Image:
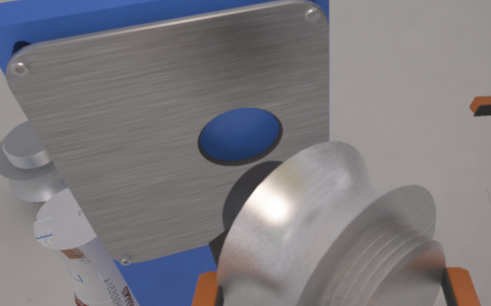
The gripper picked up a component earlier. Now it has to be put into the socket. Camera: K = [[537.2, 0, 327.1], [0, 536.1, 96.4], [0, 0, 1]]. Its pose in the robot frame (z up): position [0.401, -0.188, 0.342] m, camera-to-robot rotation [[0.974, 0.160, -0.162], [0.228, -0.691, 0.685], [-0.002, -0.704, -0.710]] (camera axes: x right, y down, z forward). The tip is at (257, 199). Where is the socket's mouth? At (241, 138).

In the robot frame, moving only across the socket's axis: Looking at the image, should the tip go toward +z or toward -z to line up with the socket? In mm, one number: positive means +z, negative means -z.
-6.4
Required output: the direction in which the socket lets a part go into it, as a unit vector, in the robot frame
[-0.50, 0.87, 0.00]
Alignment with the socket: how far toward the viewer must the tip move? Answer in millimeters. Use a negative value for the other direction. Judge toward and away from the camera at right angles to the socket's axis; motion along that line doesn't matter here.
-6.4
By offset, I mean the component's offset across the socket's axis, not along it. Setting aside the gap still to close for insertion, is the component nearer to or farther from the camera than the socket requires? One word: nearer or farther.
nearer
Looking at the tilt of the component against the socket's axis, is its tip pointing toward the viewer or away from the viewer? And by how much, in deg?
away, 9.5 degrees
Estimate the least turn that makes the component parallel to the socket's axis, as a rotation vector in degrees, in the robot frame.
[9, 5, -29]
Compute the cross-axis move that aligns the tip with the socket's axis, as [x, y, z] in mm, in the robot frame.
[-0.1, -0.1, -6.4]
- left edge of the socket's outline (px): (201, 148)
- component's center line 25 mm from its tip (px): (313, 242)
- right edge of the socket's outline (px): (279, 128)
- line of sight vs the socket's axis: 48.8 degrees
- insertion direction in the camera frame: [-0.29, -0.68, 0.67]
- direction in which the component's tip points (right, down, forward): [-0.71, -0.37, 0.60]
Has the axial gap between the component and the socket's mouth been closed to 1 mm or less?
no
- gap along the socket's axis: 31.6 mm
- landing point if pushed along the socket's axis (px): (239, 126)
